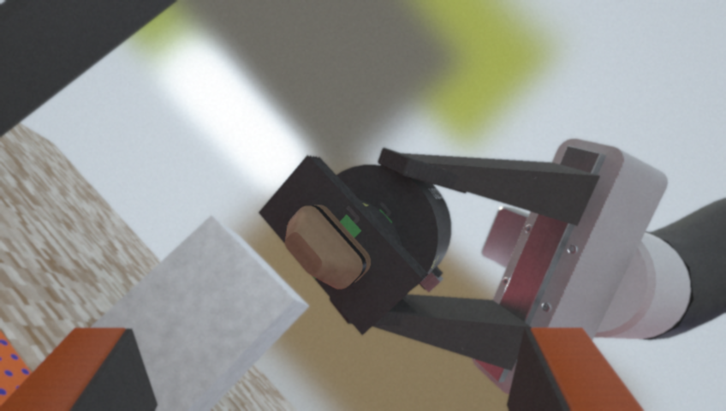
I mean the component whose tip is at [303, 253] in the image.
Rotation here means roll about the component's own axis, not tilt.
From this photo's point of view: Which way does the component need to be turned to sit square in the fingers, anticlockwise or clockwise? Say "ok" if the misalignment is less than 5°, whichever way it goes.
anticlockwise
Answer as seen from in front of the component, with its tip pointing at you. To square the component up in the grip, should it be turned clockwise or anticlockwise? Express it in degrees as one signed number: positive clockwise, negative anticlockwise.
-24
